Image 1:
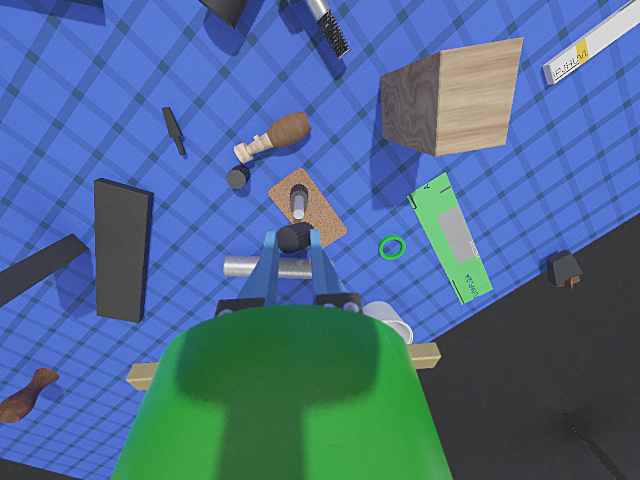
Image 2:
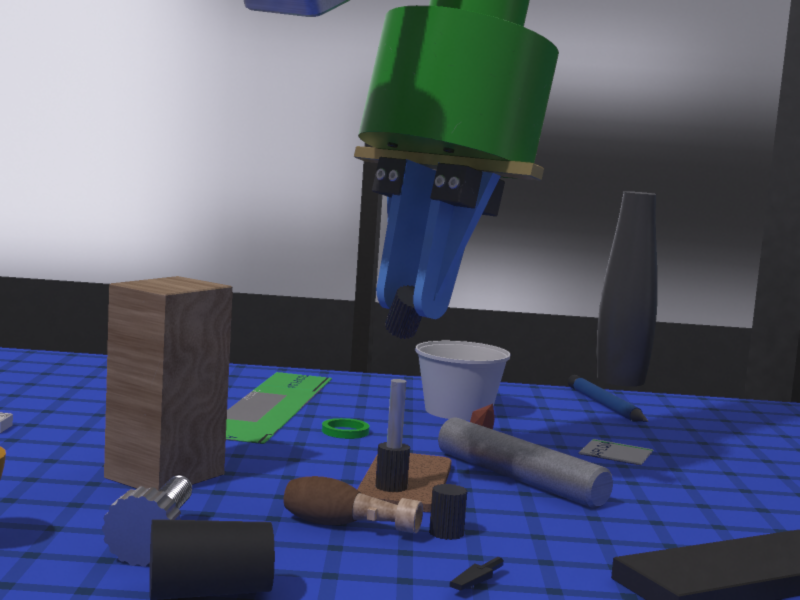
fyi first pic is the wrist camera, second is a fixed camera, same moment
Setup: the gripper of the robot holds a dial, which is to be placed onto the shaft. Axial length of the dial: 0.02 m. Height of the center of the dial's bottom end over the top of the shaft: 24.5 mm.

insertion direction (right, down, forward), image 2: [-0.07, 0.99, 0.16]
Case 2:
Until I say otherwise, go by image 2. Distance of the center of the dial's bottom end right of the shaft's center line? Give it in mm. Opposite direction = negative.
-0.9
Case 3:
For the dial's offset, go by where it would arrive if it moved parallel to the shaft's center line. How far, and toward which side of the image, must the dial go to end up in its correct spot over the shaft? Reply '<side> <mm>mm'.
right 0.9mm
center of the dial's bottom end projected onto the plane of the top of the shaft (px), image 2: [397, 378]
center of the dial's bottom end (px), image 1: [305, 233]
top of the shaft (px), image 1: [298, 214]
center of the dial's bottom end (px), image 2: [400, 327]
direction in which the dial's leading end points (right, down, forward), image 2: [-0.27, 0.73, 0.63]
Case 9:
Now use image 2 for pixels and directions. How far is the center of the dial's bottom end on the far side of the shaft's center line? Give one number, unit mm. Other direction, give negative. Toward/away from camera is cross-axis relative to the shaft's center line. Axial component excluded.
5.4
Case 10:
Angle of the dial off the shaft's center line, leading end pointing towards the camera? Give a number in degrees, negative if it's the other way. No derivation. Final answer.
-31
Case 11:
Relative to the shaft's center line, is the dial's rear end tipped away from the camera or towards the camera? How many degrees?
towards, 31°
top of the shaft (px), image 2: [398, 380]
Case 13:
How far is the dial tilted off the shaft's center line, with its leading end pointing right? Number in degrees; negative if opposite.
-13
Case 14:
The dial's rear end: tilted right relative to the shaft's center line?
yes
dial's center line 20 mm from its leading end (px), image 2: [412, 296]
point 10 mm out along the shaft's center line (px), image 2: [400, 360]
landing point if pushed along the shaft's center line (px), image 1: [304, 218]
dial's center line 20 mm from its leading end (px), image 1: [286, 240]
